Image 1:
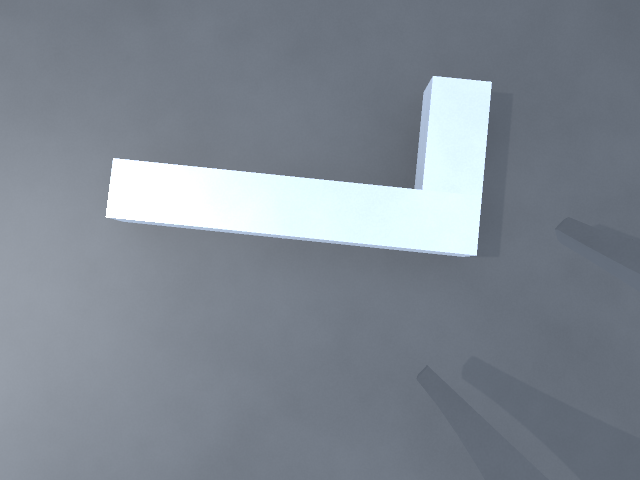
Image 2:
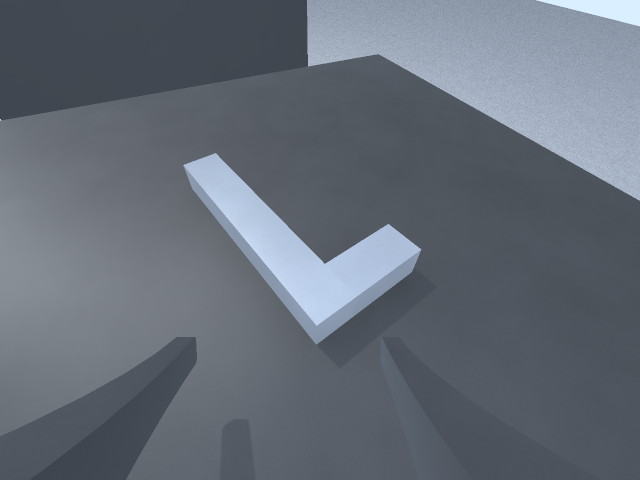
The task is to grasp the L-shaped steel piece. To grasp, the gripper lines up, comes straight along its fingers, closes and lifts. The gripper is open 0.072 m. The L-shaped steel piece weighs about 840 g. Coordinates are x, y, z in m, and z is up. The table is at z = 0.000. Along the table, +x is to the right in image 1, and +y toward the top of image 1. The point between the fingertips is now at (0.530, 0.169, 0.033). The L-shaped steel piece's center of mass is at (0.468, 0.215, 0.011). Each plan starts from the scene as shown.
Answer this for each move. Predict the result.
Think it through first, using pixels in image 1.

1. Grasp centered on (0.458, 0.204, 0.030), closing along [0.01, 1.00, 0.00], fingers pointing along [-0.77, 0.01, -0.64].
Open fingertips: (308, 304) and (310, 123)
Their height above the table: 0.030 m
Way in: clear.
Between the pads: nothing. They close 0.006 m to the side of it.
Answer: The fingers miss it, and close on air.

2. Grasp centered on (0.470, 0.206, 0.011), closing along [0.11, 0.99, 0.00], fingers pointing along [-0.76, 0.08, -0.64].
Open fingertips: (328, 297) and (345, 132)
Their height above the table: 0.011 m
Way in: clear.
The fingers overlap it by 0.023 m from their tips.
Width at the pads: 0.024 m
Once gripped, the pads press on it head-on.
Weight: about 840 g
Center of mass: (332, 193)
The pads can hold that.
Answer: It's held firmly, and lifts cleanly.
